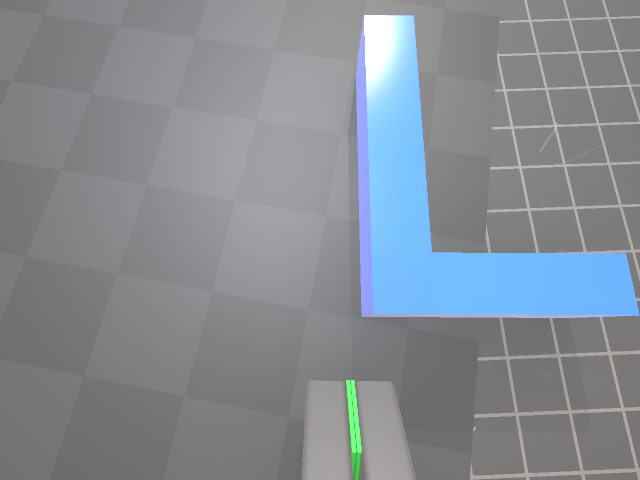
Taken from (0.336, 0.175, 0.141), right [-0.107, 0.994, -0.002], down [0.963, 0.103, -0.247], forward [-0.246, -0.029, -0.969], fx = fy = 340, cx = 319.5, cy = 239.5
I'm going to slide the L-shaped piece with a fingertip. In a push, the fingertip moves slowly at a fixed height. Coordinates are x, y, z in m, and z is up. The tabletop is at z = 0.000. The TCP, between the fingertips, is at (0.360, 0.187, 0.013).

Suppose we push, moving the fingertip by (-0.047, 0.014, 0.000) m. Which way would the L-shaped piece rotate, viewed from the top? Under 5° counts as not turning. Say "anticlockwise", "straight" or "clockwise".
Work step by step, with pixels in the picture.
The push goes from (349, 401) to (397, 272).
In the picture, it goes mostly up.
The center of mass is at (426, 208).
The push's line passes through the center of mass.
Pushing up, through the center of mass, slides it with almost no turn.
Answer: straight
